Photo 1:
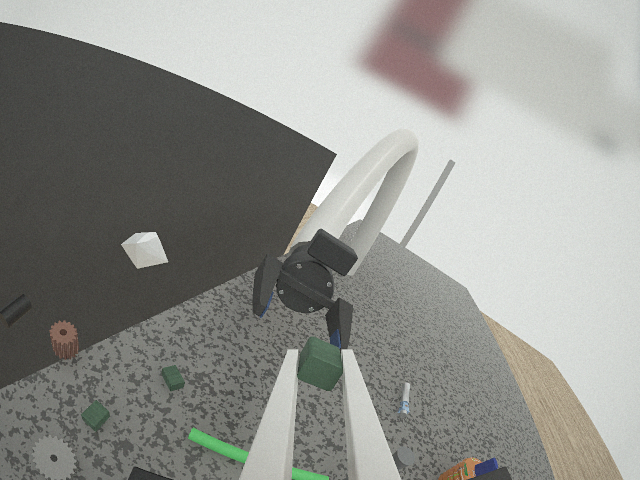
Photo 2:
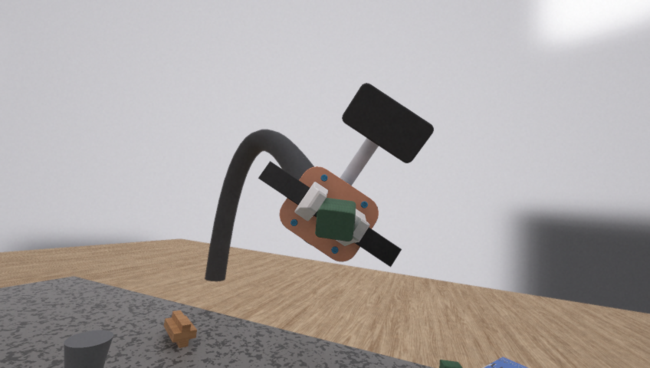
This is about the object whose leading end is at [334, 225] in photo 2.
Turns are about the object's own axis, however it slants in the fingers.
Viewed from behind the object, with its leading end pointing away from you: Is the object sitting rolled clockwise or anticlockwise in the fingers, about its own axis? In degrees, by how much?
26.9 degrees clockwise

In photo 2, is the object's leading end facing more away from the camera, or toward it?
Toward

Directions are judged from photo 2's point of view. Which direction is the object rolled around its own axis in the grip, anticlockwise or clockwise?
Anticlockwise

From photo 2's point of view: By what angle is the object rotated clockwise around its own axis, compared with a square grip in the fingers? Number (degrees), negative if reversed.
-26.9
